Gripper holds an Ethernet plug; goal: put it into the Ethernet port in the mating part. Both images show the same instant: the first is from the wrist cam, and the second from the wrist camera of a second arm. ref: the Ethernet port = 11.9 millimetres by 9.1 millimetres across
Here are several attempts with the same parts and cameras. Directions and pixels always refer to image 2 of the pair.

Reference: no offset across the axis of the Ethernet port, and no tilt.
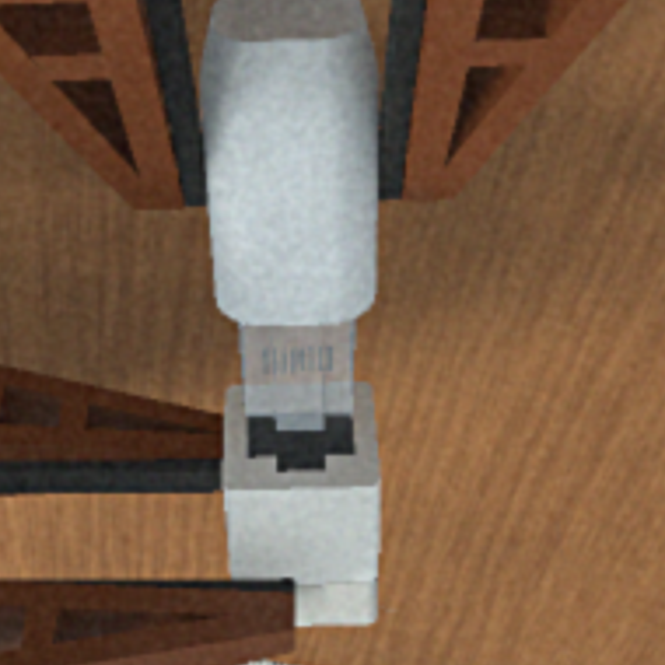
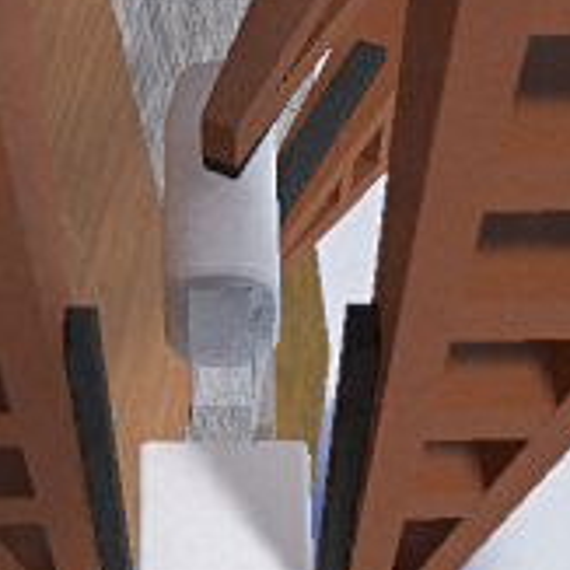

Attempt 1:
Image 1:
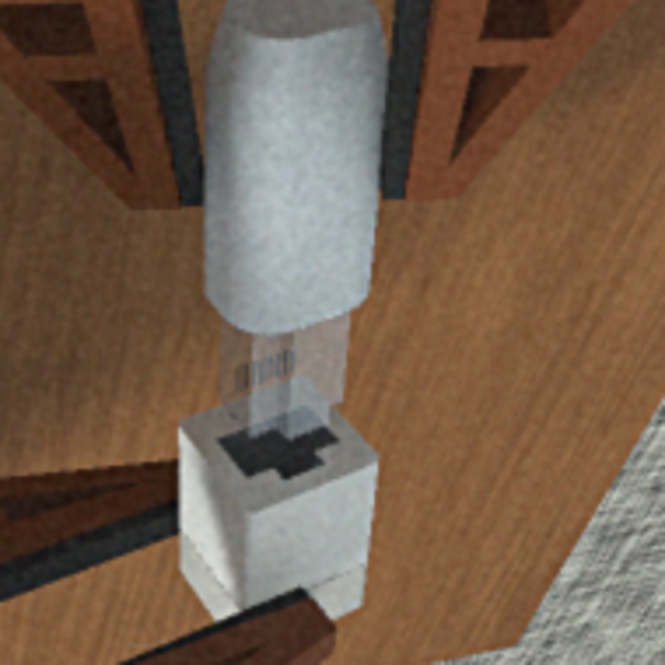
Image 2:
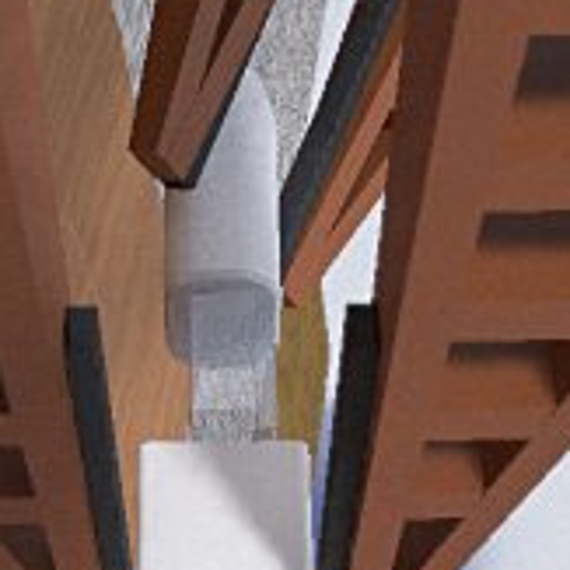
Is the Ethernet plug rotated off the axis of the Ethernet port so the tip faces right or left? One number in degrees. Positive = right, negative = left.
0.0
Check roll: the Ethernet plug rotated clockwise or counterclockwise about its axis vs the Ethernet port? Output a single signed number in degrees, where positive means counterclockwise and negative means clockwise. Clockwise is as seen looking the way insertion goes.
0.0
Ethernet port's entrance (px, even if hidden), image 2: [223, 490]

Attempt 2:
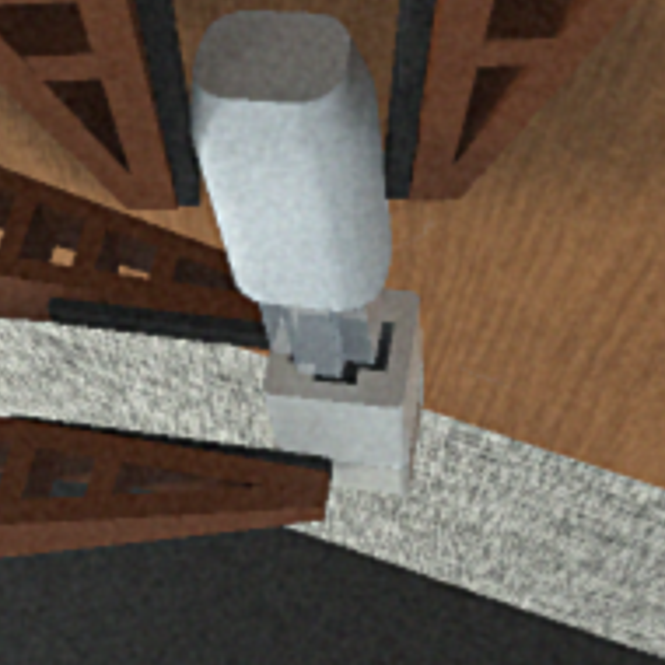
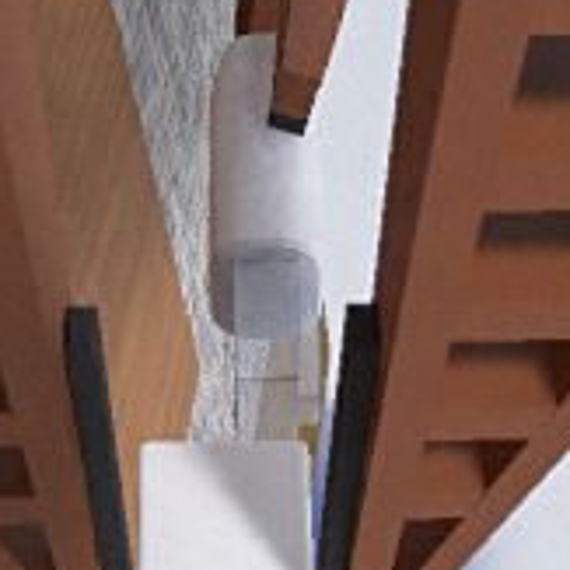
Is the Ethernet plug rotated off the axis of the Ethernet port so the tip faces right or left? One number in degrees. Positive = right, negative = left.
-1.1
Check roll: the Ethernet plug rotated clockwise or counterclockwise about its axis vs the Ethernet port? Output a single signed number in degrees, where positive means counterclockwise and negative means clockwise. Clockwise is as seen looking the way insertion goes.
-1.1
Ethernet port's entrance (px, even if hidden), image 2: [223, 490]

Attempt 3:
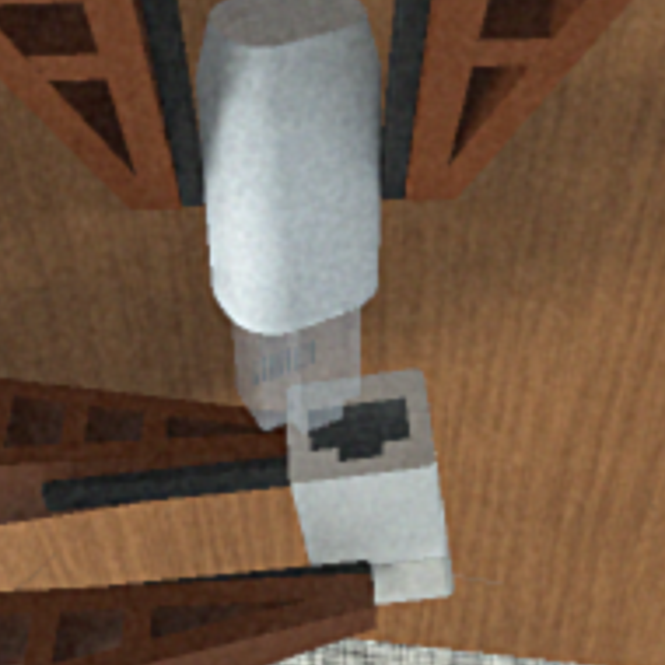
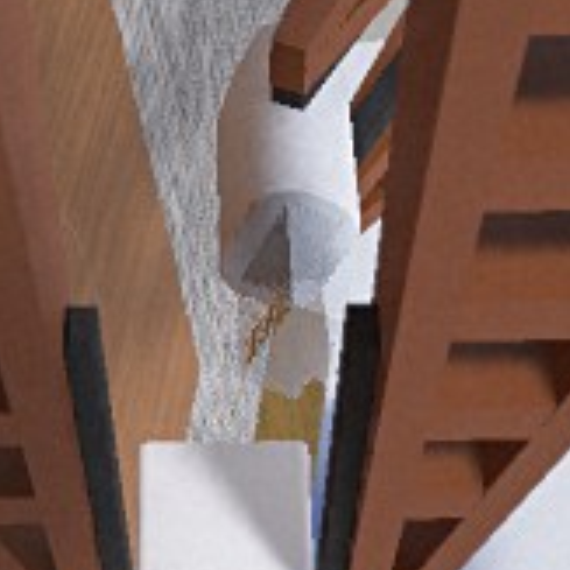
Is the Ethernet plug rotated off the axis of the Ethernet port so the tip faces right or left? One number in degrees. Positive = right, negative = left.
+0.5
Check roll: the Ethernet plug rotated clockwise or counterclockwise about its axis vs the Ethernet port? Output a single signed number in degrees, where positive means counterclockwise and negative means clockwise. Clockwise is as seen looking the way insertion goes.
+26.3
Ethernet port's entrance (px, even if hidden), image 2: [223, 490]

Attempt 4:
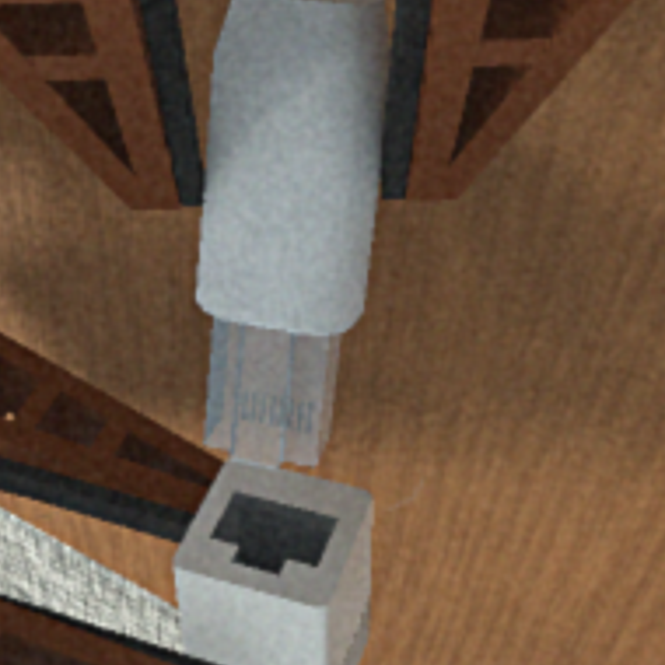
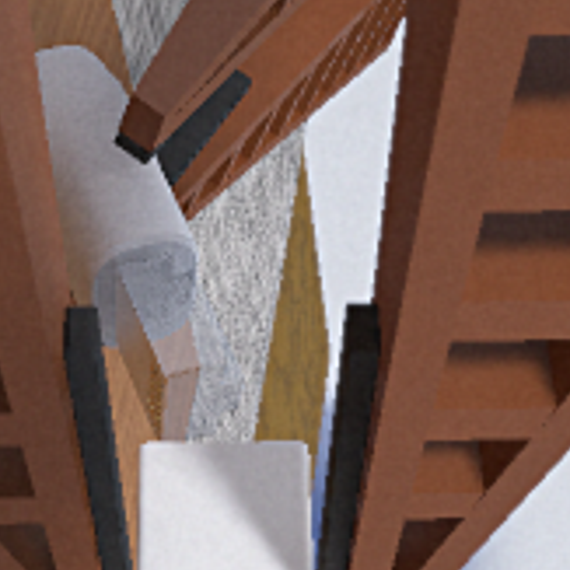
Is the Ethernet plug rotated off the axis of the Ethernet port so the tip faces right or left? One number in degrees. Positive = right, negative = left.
+20.1
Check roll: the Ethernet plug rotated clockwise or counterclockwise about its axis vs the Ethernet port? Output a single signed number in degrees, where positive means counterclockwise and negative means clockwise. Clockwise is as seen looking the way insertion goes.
+5.6
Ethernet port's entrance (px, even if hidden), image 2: [223, 490]

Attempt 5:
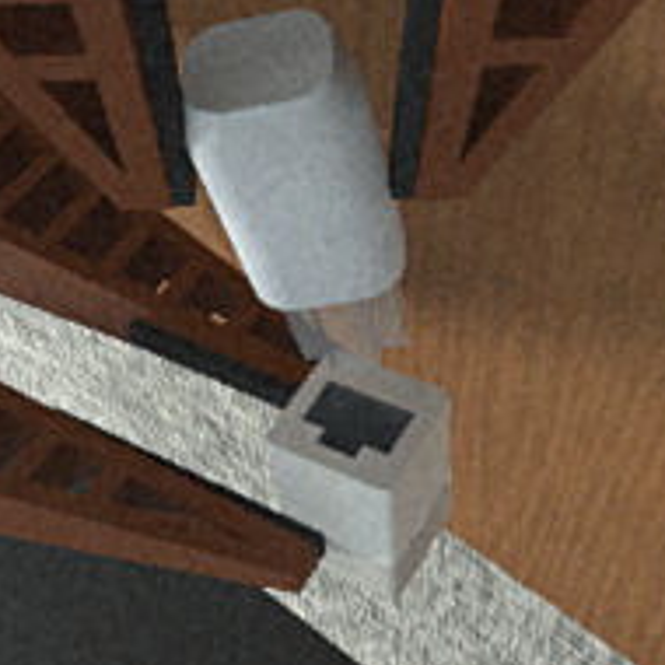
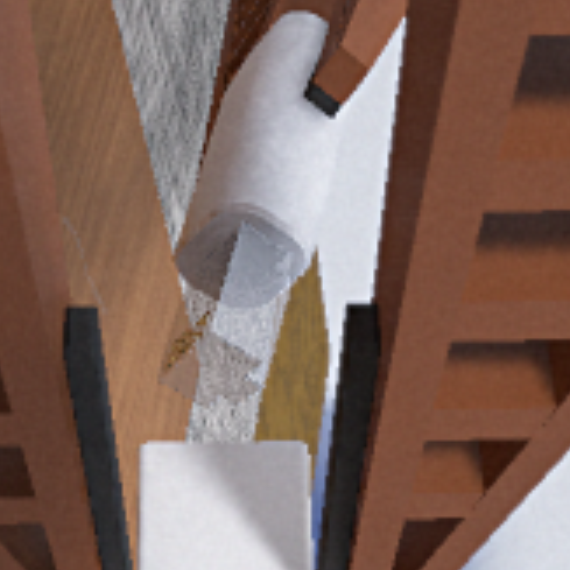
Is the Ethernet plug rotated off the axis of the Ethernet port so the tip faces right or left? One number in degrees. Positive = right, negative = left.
-13.9
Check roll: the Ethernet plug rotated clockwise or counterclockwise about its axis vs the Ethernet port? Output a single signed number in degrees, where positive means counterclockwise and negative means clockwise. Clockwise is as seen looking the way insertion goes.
+32.4
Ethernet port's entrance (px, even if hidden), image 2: [223, 490]
